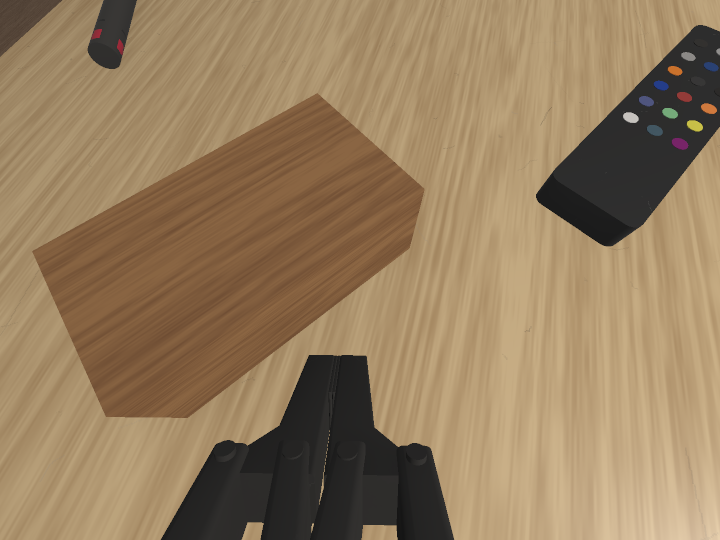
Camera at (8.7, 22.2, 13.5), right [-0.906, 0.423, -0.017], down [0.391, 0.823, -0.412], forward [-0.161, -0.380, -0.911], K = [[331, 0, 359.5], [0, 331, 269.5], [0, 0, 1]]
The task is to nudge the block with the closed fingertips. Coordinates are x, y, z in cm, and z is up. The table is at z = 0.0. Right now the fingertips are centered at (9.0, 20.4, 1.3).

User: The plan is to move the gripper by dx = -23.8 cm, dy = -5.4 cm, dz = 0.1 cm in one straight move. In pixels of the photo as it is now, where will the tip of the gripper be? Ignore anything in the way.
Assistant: (710, 78)

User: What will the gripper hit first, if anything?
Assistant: The remote

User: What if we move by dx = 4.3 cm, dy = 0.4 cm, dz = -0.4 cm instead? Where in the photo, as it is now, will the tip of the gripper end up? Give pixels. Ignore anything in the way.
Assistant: (226, 442)

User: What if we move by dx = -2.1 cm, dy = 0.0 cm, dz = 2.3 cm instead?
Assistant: (396, 331)

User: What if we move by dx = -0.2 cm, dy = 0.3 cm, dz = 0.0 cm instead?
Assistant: (346, 378)
